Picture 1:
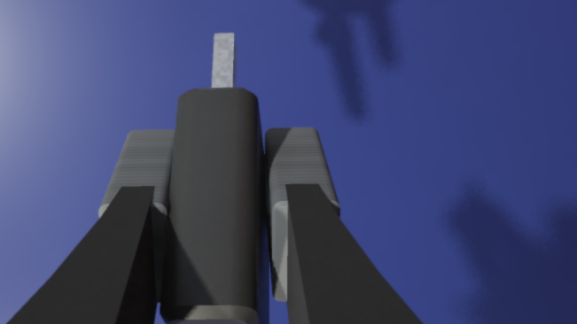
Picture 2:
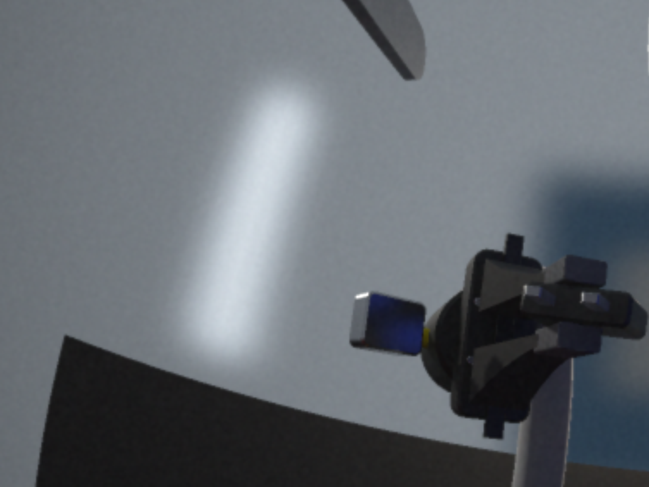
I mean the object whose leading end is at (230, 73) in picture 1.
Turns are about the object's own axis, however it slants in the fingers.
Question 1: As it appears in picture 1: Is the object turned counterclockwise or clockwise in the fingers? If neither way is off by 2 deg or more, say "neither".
counterclockwise

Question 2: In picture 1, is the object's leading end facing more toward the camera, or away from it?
away
